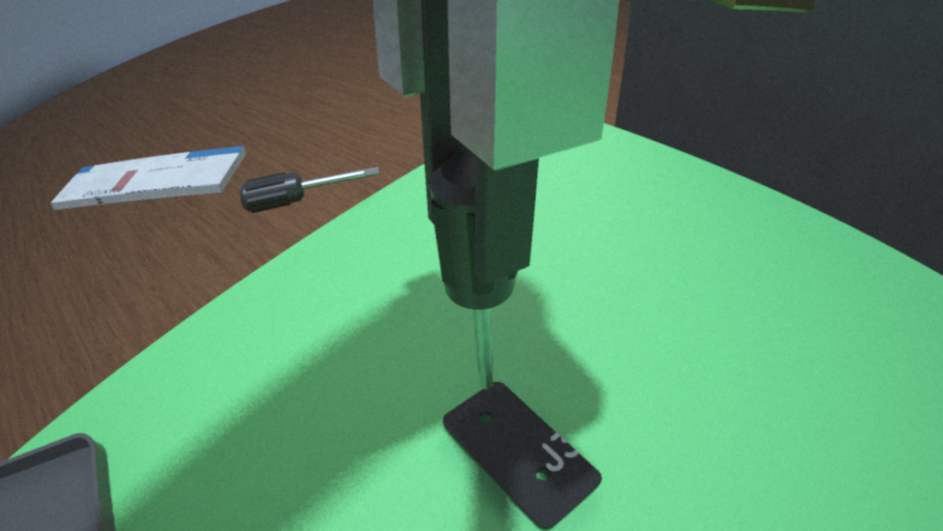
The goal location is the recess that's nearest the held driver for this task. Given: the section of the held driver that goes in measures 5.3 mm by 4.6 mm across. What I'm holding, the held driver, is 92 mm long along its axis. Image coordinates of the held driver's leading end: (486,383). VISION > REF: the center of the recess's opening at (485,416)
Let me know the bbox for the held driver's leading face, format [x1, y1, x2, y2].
[480, 378, 493, 389]
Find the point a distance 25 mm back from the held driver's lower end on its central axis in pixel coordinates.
(483,343)
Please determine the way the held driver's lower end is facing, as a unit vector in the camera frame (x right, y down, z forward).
[0.05, 0.69, 0.72]
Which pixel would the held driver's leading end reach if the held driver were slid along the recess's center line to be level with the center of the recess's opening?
(485,415)
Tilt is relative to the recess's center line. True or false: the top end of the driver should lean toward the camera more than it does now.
False
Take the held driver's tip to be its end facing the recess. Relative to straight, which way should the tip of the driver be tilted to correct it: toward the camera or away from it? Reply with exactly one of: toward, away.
toward
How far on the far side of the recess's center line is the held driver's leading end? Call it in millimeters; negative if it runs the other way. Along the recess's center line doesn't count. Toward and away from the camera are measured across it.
0.6
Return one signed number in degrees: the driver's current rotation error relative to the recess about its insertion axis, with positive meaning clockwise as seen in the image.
9
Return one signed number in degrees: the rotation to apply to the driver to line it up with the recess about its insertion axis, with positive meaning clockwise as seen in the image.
-9
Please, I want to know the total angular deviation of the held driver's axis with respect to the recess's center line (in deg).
5
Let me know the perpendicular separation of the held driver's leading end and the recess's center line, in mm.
0.6
